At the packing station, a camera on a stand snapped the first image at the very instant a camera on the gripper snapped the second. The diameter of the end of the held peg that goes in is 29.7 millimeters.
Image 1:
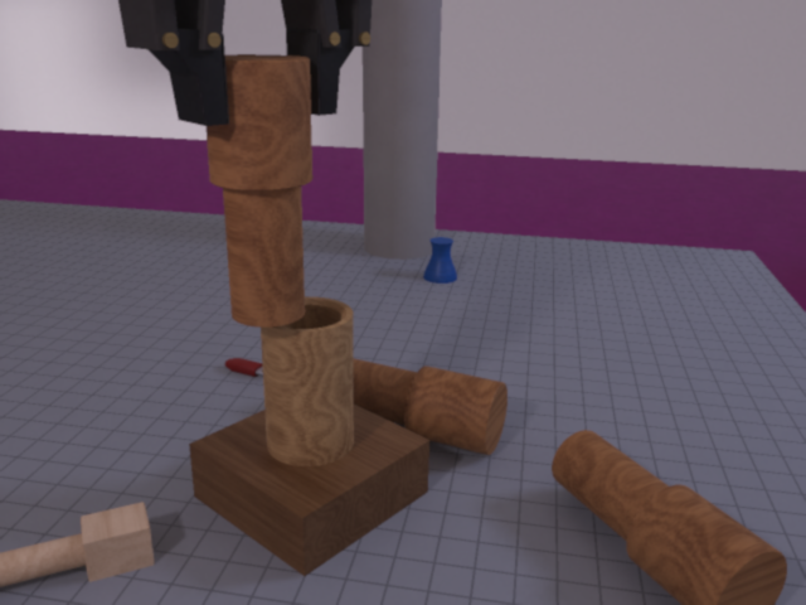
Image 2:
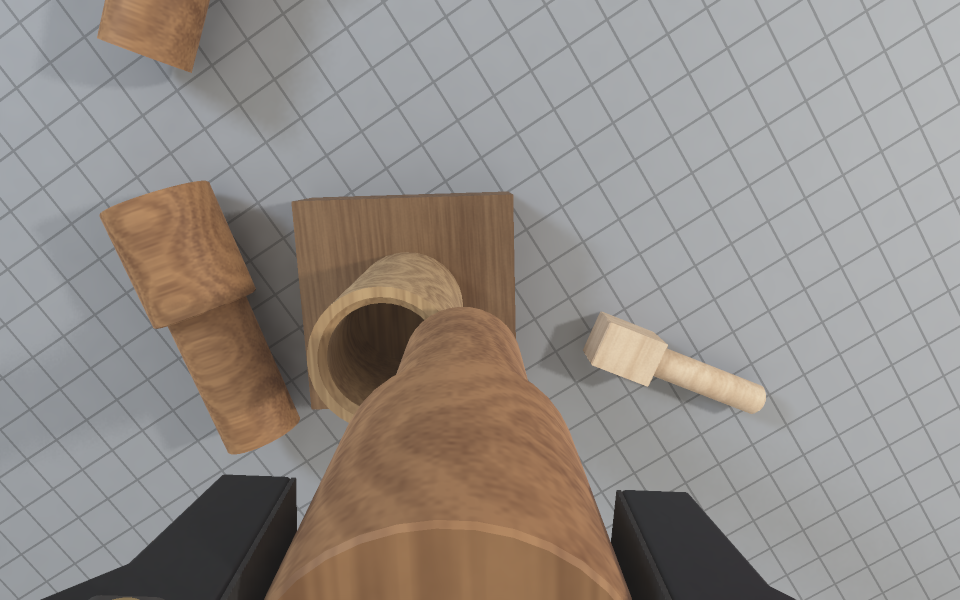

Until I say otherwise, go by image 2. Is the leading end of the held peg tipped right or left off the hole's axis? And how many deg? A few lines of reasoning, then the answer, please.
Leading end at (462, 364)
50 mm back along its center line: (458, 457)
If it were straight, that would be at (458, 457)
The difference has a component of 0.0 px left
At about 5.83 px/mm, that's 0.0 / 5.83 = 0.0 mm
Its tail end leans asin(0.0 / 50) = 0° that way
=> 0°

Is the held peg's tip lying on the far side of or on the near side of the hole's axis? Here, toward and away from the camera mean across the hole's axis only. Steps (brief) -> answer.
Image 2: leading end at (462, 364), hole at (383, 361)
Image 1: leading end at (268, 312), hole at (306, 313)
Let g be the gap along the axis, d the offset away from image 2's camera, and s the offset to the right in image 2
s ≈ 20.0 mm
In image 2 it looks -7.3 mm out along the axis: 0.34 g + 0.92 d - 0.17 s = -7.3
In image 1 it looks 0.7 mm out along the axis: 0.93 g + 0.34 d - 0.16 s = 0.7
Solving: g = 6.6 mm, d = -6.7 mm
=> Near side

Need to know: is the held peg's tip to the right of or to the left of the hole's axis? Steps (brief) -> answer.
Leading end at (462, 364), hole at (383, 361)
Gap along the axis ≈ 6.5 mm
Pushed straight in, it lands at (463, 356)
Its miss has a component of 76.1 px right
Scale that way ≈ 3.81 px/mm
Offset = 76.1 / 3.81 = 20.0 mm
=> Right
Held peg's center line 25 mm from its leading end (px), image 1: (265, 254)
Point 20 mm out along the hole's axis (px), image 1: (305, 269)
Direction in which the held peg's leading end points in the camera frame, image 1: [-0.02, 0.93, 0.36]
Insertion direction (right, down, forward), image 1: [-0.02, 0.93, 0.36]
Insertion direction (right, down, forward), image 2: [-0.01, -0.21, 0.98]
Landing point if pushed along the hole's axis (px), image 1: (269, 327)
